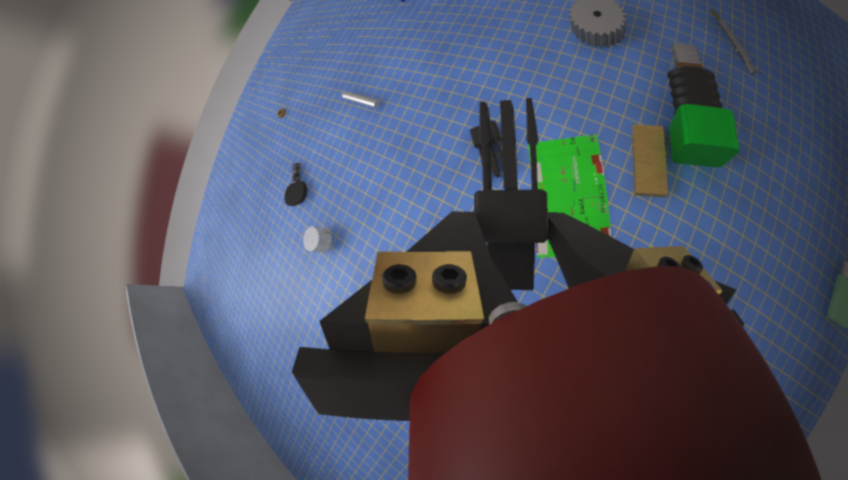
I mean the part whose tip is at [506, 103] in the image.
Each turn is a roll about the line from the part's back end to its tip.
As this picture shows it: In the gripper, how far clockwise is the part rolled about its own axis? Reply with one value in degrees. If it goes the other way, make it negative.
-22.2

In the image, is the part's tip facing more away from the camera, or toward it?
away
